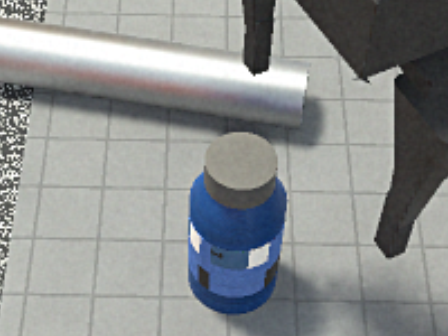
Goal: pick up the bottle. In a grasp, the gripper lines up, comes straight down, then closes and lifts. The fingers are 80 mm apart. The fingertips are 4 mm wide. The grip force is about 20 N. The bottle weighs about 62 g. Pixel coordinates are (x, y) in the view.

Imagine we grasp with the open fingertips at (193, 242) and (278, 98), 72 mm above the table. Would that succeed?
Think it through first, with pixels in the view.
Way in: clear.
The fingers overlap it by 11 mm from their tips.
Width at the pads: 28 mm
Once gripped, the pads press on it head-on.
Weight: about 62 g
Center of mass: (235, 228), 3 mm horizontally from the middle of where it's gripped
The pads can hold that.
Answer: Yes
